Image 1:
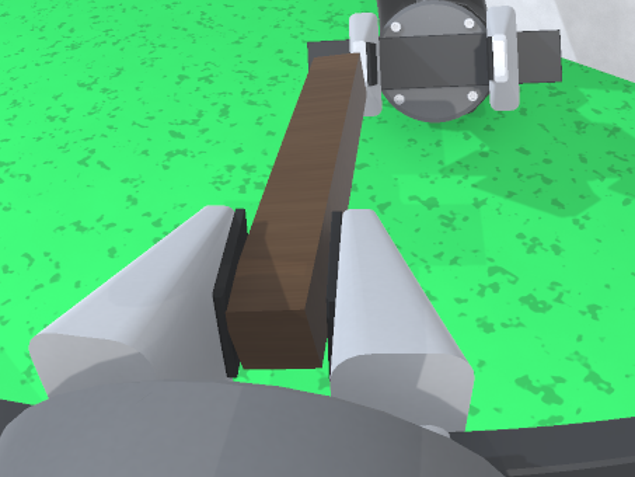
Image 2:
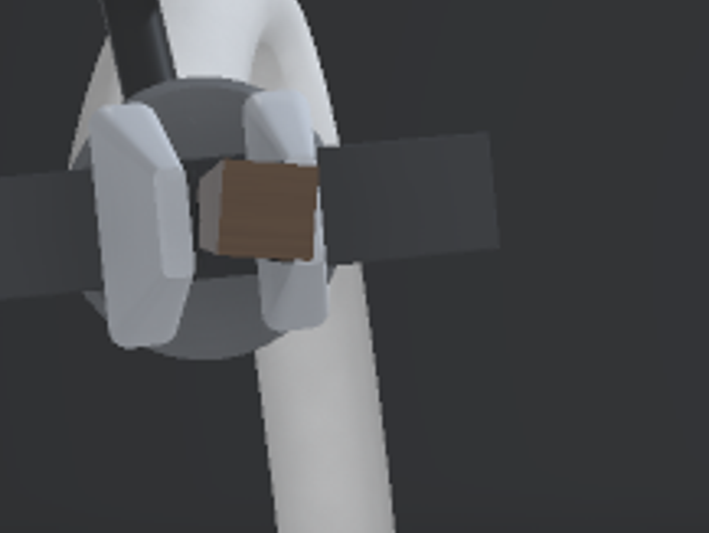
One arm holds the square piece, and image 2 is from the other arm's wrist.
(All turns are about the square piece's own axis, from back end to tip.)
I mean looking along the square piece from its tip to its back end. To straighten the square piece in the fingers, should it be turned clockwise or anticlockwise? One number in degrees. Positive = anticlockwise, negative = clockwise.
+10

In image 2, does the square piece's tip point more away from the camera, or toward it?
toward

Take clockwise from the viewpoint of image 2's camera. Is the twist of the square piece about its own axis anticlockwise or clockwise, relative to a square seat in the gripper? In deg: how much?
clockwise, 10°

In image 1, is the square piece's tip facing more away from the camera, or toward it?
away

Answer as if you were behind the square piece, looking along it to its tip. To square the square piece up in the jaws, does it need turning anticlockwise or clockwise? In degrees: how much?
clockwise, 10°

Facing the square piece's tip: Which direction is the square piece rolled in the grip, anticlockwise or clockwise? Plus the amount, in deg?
clockwise, 10°
